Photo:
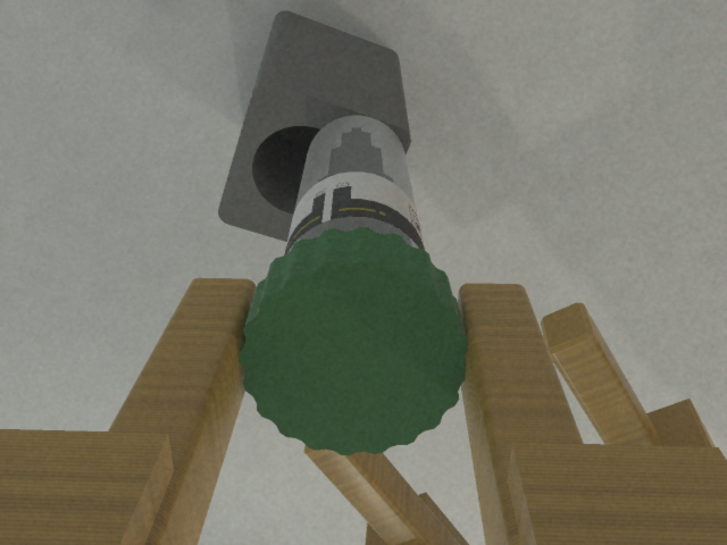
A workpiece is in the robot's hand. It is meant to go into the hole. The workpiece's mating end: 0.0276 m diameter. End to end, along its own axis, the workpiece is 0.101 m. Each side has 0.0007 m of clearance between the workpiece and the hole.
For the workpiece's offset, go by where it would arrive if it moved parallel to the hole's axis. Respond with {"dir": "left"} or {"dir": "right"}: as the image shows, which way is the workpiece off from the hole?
{"dir": "right"}
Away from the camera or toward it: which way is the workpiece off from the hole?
toward
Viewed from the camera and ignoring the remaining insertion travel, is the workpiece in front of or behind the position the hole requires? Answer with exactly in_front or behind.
in_front
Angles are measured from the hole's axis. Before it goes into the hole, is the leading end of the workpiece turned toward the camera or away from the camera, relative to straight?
away
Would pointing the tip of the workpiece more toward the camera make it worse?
No
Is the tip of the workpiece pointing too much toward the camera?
No
